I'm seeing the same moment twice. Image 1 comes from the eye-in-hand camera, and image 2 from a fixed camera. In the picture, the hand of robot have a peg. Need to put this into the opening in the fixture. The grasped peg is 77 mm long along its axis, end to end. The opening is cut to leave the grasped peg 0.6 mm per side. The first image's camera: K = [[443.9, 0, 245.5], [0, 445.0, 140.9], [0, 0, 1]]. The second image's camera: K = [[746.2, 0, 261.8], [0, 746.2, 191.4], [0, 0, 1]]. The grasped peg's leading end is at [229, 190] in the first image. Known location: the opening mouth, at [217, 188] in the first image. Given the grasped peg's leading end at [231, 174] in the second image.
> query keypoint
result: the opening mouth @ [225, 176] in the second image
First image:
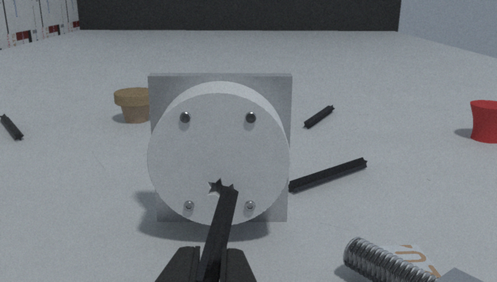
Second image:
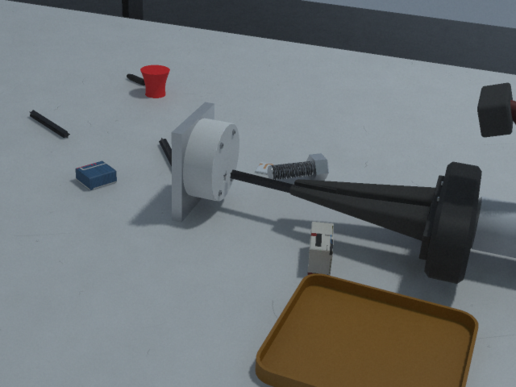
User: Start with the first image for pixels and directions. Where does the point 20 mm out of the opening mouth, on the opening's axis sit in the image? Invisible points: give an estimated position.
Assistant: [215, 206]

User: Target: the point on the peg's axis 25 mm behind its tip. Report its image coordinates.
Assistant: [223, 214]

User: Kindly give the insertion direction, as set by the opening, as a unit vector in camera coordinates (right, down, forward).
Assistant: [-0.01, -0.32, 0.95]

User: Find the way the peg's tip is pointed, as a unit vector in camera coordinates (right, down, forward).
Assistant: [0.08, -0.32, 0.94]

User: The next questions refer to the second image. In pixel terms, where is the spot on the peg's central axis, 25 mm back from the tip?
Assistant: [256, 180]

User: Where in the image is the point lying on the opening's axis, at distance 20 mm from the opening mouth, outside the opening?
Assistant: [245, 180]

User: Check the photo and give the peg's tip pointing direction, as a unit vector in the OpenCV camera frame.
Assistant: [-0.92, -0.23, 0.32]

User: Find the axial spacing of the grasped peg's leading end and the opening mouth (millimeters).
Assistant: 4 mm

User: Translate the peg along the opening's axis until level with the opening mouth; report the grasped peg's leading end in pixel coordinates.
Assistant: [227, 173]

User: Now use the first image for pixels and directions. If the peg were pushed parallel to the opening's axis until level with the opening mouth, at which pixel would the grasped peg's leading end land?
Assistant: [230, 187]

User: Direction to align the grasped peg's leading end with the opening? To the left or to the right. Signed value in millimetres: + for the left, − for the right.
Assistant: 7

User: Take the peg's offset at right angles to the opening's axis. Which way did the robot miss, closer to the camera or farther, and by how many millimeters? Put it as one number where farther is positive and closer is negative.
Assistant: -1 mm

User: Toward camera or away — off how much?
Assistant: 1 mm toward the camera.

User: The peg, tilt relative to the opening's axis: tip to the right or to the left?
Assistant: right

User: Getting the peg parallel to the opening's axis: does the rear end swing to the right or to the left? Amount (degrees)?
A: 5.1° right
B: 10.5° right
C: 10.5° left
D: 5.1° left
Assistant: A
